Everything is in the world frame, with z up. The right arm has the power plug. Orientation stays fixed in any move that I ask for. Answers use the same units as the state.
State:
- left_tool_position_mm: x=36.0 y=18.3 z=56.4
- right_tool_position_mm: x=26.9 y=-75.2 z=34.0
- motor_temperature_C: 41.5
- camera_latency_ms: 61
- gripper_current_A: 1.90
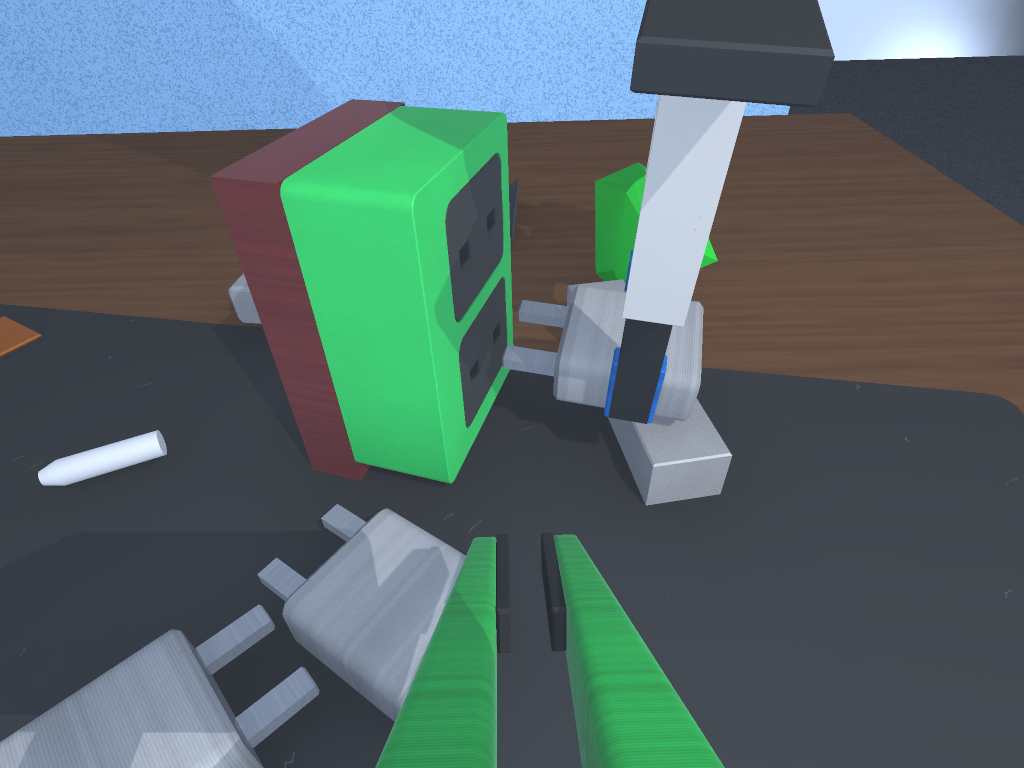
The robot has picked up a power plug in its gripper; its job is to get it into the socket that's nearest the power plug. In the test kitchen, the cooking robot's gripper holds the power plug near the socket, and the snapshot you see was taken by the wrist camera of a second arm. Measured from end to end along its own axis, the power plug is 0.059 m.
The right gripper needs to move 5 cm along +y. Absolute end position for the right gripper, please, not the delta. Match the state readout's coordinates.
x=26.9 y=-25.2 z=34.0
